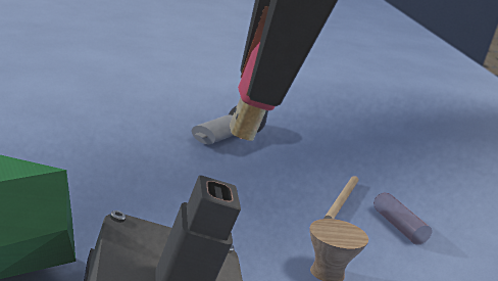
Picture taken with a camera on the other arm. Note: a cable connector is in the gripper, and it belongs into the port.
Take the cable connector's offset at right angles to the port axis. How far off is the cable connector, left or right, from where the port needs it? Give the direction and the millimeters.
0.9 mm left
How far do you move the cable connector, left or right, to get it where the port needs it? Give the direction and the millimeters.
0.9 mm right
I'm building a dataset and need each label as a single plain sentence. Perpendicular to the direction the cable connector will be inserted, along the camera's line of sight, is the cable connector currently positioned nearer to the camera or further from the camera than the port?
It is positioned further from the camera.
